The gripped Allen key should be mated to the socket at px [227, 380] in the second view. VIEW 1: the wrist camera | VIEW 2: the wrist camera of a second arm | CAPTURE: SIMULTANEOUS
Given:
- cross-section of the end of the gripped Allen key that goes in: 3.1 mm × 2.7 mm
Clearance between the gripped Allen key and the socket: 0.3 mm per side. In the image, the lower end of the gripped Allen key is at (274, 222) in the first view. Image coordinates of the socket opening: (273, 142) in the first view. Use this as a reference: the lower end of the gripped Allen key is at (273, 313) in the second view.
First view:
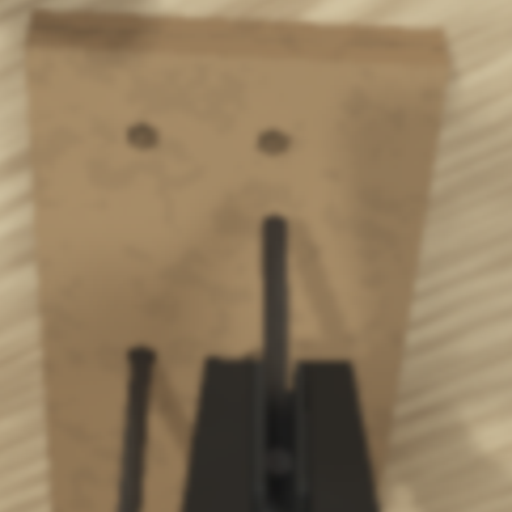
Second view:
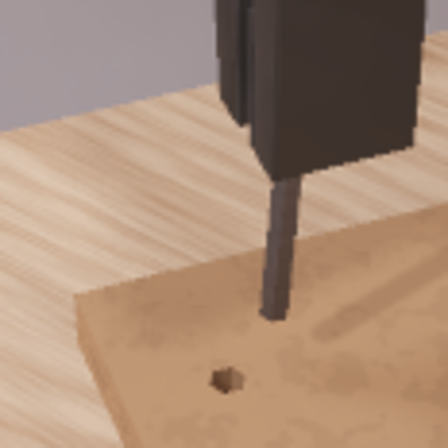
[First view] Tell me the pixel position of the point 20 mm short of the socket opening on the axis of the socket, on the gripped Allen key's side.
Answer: (274, 269)
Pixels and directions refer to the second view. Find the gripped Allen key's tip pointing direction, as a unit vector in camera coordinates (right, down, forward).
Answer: [-0.04, 0.80, 0.60]
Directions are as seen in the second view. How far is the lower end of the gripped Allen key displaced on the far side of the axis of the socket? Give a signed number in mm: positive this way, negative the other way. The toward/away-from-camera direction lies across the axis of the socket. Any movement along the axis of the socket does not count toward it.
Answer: 2.0
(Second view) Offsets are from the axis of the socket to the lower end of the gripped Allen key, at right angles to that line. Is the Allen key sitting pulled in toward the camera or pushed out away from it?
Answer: Pushed out away from the camera, 2.0 mm.
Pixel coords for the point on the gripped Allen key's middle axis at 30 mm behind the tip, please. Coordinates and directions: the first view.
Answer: (277, 456)
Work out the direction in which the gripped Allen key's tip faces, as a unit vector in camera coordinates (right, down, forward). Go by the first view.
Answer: [-0.01, -0.73, 0.68]
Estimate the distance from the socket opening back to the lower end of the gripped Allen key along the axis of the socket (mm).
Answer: 7.0 mm
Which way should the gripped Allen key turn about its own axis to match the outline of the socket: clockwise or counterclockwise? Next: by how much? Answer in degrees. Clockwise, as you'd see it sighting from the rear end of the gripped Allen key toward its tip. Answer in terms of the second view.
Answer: Unclear from this view: somewhere between 15° clockwise and 21° counterclockwise. A closer look or another angle would help.
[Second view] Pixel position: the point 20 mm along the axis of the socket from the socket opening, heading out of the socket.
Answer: (224, 226)
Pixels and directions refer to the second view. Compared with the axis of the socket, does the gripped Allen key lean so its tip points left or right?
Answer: left
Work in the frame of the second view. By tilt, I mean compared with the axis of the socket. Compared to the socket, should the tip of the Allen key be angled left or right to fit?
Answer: Right.
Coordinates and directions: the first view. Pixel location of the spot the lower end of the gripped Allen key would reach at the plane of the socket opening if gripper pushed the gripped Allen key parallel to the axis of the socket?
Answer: (273, 180)
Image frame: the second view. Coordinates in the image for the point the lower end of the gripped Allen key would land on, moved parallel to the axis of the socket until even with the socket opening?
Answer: (273, 365)
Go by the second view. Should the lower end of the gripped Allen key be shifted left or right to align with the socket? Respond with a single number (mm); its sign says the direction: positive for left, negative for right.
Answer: 4.6
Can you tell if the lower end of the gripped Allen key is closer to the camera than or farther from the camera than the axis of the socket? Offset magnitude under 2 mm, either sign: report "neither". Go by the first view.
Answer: farther
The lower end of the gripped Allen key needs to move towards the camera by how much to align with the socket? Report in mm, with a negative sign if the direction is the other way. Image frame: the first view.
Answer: 5.0
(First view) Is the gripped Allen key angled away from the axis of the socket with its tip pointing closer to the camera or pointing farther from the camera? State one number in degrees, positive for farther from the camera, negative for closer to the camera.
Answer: -5
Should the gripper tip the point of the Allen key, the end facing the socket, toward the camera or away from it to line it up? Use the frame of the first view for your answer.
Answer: Away from it
